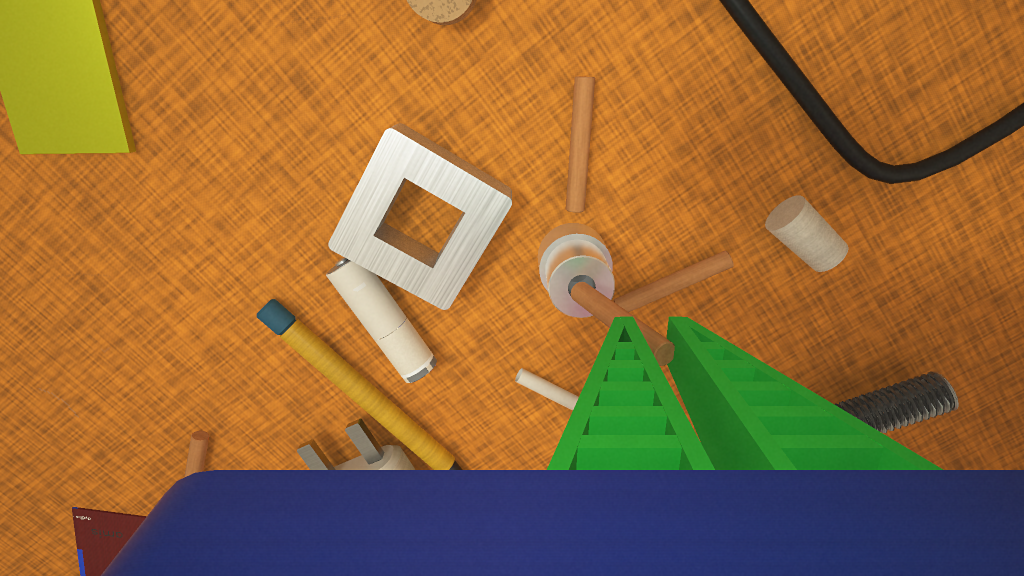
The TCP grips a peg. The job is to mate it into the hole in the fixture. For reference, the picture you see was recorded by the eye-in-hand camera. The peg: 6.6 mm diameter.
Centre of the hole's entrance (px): (581,287)
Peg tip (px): (579,291)
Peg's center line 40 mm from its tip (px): (656,348)
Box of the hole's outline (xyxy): [567, 274, 595, 300]
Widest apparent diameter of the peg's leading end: 21 px
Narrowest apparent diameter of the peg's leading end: 17 px
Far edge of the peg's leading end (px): (581,300)
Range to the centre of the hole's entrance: 18.3 cm
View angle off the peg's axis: 36 deg
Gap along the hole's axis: 2.4 mm
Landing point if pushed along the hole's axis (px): (578,288)
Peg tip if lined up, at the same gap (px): (582,290)
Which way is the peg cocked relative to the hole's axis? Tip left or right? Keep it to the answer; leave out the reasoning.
Left
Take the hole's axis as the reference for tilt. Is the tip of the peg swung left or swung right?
It's swung left.
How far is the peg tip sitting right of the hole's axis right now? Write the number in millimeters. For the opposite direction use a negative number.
-0.9
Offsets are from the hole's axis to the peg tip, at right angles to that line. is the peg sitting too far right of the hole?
no
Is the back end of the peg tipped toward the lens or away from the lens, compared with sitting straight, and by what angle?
Away from the lens, 8°
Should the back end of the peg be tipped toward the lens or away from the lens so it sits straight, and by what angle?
Toward the lens, 8°
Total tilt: 22 deg
